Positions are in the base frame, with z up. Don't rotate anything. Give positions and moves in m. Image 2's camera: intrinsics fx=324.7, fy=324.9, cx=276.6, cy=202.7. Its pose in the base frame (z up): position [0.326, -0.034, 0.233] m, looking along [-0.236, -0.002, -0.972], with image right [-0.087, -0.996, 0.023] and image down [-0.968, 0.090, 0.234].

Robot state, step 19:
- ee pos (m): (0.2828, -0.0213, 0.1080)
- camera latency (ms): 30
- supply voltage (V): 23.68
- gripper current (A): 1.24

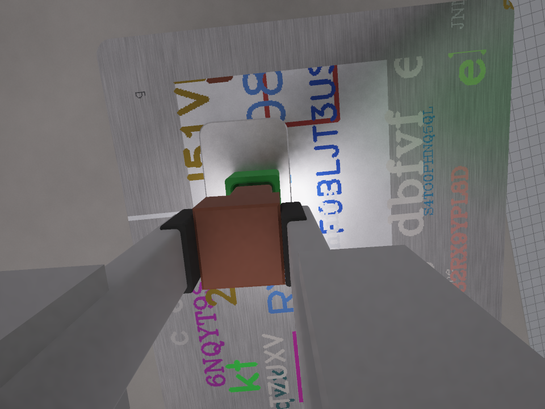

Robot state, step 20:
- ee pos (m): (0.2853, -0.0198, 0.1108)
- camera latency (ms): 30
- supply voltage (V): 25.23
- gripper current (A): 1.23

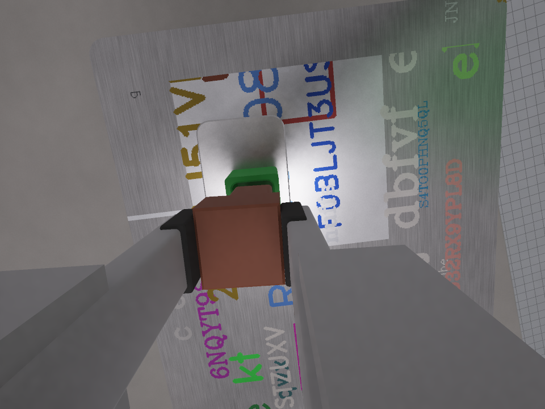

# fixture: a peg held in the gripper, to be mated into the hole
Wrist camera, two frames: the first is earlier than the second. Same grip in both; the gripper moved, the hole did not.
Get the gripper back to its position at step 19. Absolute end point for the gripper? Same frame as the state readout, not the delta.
(0.2828, -0.0213, 0.1080)
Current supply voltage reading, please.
25.23 V
